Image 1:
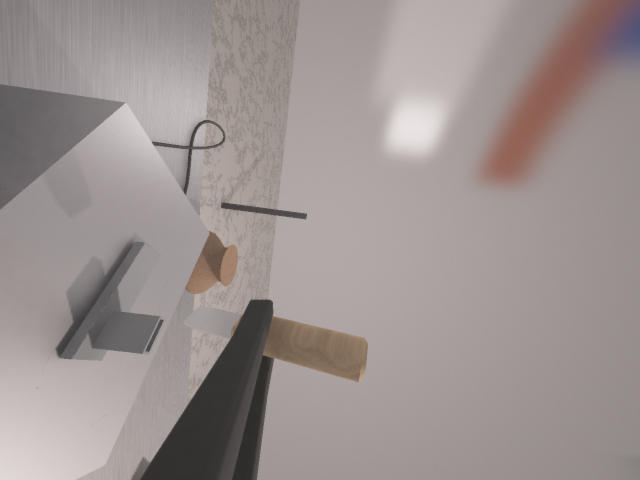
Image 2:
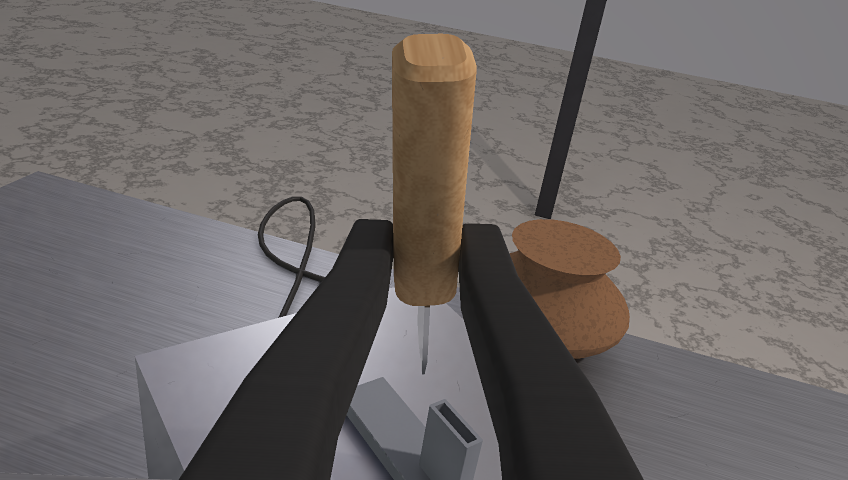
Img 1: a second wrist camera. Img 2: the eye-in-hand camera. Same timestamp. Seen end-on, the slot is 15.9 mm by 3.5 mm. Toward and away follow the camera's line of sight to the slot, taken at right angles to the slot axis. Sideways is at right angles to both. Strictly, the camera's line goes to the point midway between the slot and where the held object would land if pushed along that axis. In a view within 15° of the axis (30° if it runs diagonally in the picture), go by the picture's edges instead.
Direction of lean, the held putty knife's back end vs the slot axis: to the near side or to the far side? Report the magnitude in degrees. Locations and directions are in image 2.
near side, 15°

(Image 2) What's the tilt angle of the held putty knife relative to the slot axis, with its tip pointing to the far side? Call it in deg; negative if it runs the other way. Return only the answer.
15

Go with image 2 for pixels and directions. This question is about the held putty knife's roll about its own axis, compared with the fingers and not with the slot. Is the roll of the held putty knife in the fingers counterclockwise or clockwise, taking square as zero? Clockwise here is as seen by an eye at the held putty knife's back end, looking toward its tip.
counterclockwise

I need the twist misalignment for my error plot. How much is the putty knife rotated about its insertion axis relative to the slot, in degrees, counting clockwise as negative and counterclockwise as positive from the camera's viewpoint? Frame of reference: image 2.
-28°

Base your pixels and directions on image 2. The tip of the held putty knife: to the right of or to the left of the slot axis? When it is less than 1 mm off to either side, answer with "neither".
left

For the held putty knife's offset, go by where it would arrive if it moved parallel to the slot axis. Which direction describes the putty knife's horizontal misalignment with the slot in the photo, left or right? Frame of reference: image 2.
Left

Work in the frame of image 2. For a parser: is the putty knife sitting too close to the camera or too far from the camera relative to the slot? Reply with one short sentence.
It is too far from the camera.

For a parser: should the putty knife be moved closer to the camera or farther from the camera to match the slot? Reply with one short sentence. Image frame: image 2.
It should be moved closer to the camera.
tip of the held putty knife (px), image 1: [190, 314]
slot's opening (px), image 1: [154, 334]
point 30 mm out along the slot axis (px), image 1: [211, 341]
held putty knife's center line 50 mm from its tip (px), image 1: [275, 336]
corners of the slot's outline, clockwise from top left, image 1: [160, 318], [163, 320], [149, 351], [145, 351]
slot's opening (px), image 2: [455, 422]
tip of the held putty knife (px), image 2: [421, 359]
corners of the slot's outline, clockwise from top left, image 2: [434, 406], [444, 402], [477, 439], [467, 443]
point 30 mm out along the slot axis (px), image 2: [473, 339]
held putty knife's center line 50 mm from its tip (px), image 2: [426, 226]
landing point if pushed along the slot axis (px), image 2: [413, 405]
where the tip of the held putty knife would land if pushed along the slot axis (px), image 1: [158, 310]
